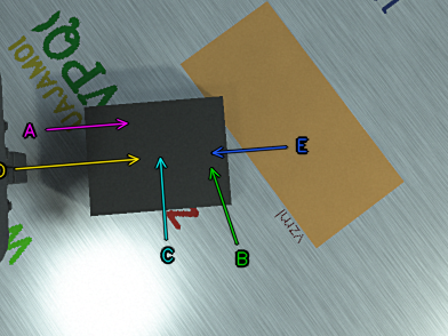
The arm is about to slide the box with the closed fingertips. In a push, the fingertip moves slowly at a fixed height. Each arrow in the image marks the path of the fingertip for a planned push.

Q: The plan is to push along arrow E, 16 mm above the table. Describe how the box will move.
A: It slides along with almost no turn.
